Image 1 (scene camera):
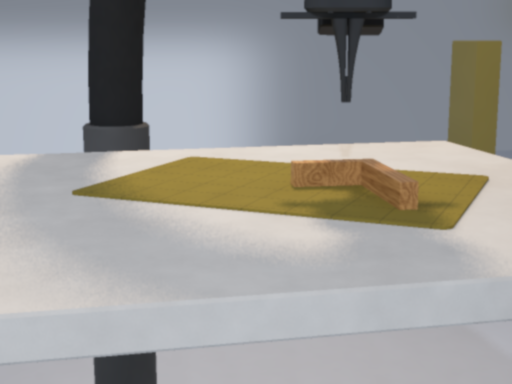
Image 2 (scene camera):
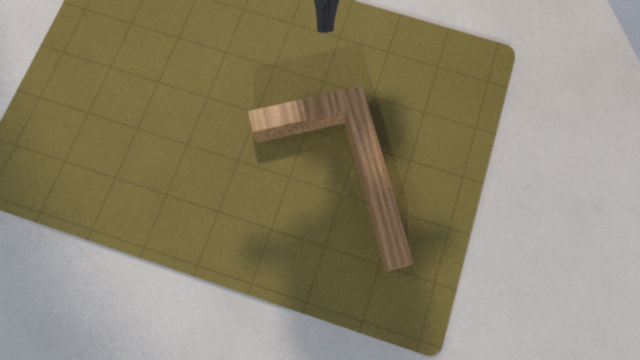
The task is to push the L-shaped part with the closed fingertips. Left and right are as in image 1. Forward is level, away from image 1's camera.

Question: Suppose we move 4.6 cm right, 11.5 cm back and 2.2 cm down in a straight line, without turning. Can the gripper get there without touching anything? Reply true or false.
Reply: true
